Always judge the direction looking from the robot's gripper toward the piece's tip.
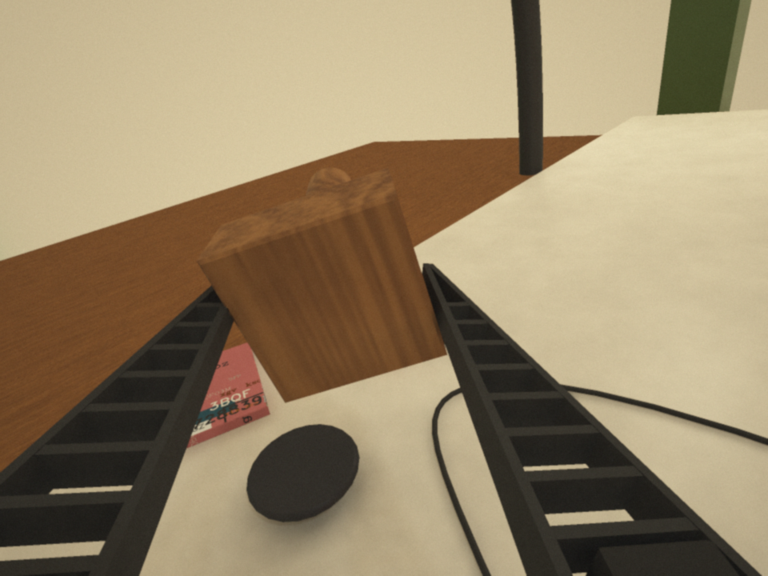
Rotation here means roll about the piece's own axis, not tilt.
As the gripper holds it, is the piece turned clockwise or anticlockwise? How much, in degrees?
21 degrees anticlockwise
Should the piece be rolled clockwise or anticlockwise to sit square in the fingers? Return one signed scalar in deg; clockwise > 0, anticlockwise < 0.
21
